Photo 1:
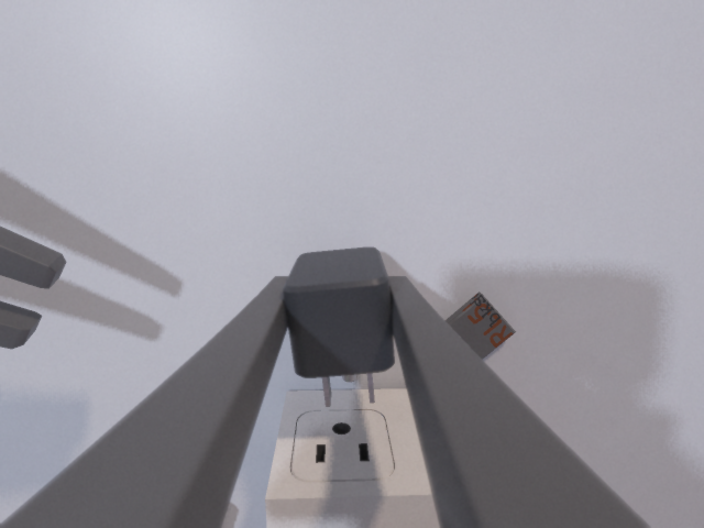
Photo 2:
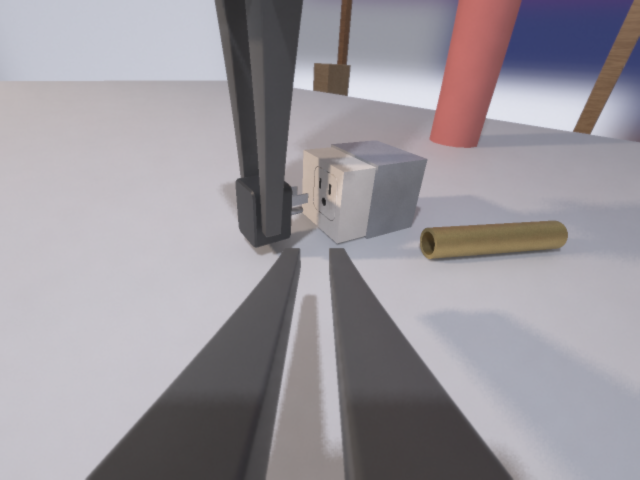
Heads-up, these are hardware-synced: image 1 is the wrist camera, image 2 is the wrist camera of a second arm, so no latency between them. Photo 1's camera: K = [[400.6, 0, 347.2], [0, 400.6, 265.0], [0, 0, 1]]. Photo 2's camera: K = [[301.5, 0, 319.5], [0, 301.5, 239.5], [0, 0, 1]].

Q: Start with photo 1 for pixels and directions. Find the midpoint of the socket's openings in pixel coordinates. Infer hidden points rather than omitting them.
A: (341, 440)
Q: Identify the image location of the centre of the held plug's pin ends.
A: (350, 389)
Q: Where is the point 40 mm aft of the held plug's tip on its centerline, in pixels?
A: (336, 264)
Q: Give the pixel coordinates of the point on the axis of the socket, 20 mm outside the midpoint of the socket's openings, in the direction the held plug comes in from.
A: (341, 382)
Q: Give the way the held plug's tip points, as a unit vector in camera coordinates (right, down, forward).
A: [0.10, 0.96, 0.26]
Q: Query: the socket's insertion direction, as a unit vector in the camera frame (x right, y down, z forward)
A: [0.00, 0.97, 0.26]
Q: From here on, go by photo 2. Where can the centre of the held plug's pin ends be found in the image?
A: (302, 201)
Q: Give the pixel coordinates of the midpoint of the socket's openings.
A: (324, 193)
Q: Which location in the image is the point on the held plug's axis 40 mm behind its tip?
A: (245, 214)
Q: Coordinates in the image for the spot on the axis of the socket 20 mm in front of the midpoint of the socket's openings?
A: (297, 198)
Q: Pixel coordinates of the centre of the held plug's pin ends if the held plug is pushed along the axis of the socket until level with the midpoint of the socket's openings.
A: (322, 197)
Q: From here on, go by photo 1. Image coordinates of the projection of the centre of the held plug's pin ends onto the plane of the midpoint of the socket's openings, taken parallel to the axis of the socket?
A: (350, 432)
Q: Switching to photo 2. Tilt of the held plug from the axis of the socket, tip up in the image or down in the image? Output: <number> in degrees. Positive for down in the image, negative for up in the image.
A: -2.2
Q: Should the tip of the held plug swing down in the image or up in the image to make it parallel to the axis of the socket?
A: Down
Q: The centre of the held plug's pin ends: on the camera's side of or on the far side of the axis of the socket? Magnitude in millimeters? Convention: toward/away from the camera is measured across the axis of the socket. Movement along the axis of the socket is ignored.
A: Far side, 4.1 mm
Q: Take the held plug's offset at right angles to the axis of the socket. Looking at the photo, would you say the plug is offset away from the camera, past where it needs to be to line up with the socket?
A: Yes
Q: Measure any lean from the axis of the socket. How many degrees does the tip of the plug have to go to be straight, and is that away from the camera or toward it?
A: 5.1°, toward the camera
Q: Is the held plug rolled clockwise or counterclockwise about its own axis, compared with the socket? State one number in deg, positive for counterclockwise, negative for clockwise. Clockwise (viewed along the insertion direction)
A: -2.0
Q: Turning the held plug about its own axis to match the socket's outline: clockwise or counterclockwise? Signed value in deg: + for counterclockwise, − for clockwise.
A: 2.0
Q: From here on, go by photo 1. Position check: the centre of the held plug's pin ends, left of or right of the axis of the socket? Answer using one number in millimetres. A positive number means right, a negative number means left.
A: 2.5
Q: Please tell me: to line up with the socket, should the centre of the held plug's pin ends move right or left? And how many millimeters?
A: Left, 2.5 mm
